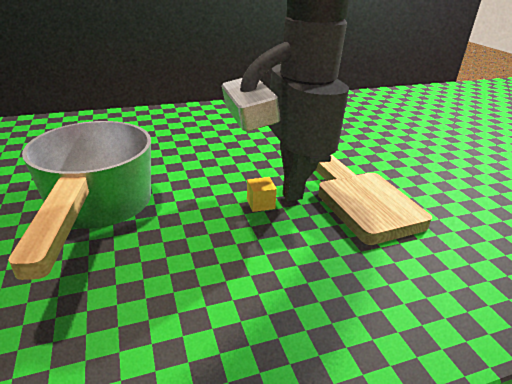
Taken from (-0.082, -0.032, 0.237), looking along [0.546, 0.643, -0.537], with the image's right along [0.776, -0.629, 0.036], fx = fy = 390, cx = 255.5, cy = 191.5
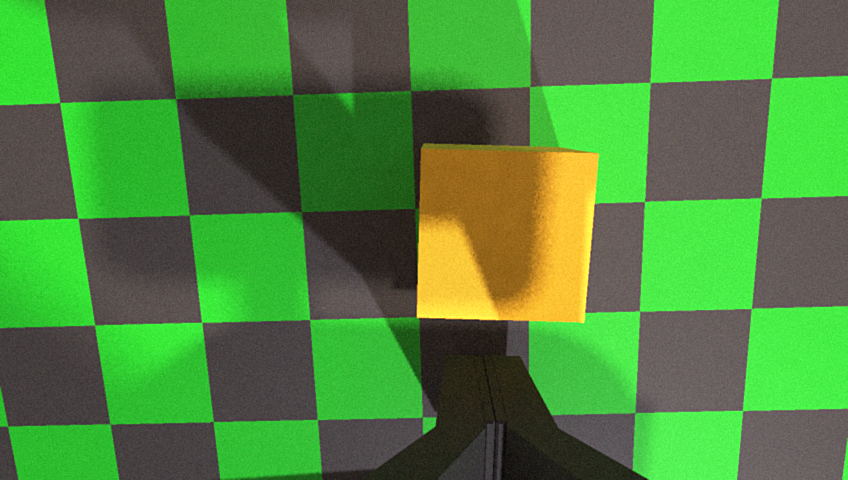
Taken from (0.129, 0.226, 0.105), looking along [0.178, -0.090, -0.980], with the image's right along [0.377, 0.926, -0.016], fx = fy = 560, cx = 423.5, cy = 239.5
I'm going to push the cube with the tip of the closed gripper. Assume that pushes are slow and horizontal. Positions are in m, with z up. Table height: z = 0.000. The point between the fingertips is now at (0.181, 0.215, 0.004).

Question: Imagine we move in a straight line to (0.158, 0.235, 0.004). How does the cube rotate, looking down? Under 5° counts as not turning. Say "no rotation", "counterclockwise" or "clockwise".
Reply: counterclockwise

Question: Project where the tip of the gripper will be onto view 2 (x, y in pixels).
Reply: (539, 256)

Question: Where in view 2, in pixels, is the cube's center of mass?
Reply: (495, 223)

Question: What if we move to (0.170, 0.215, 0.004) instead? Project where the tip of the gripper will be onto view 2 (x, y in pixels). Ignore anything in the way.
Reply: (459, 349)

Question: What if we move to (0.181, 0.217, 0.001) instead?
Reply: (490, 387)
